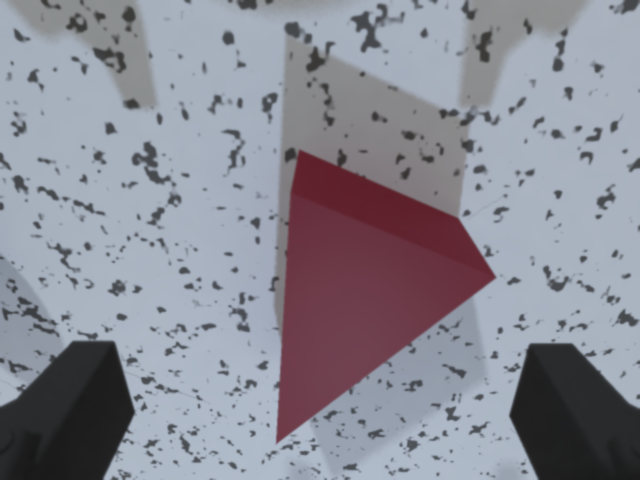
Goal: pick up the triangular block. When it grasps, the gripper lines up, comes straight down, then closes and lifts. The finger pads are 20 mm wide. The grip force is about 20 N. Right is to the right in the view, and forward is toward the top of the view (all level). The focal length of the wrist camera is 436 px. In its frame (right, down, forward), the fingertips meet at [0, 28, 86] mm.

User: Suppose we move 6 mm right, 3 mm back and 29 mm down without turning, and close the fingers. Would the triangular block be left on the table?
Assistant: No

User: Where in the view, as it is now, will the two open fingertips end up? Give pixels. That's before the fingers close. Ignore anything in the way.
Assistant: [198, 305] and [497, 306]
